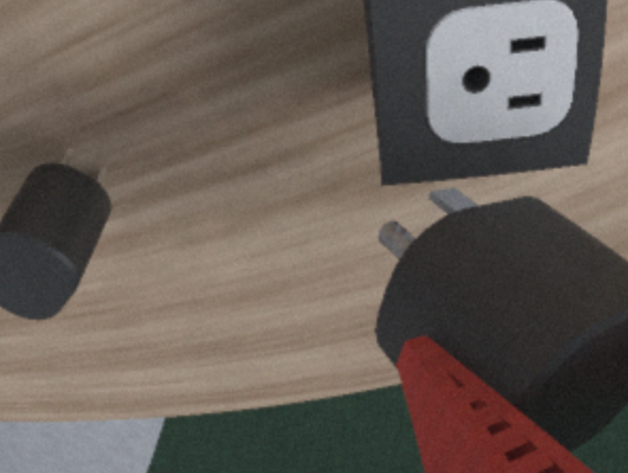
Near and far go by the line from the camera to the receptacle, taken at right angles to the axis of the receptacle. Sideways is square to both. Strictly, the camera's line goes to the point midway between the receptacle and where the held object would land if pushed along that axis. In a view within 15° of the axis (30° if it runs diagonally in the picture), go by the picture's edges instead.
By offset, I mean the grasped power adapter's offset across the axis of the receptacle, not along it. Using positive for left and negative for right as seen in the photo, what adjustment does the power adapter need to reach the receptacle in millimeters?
-25 mm

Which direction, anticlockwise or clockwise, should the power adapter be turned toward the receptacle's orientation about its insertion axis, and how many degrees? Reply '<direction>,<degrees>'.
anticlockwise,17

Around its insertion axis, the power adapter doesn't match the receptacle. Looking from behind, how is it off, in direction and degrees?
Clockwise by 17°

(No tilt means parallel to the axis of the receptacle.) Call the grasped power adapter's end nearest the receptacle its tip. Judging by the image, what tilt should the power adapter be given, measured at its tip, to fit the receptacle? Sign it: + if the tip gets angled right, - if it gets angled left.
31°

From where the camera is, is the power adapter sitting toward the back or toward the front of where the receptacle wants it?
back

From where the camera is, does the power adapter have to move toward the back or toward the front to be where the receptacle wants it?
front
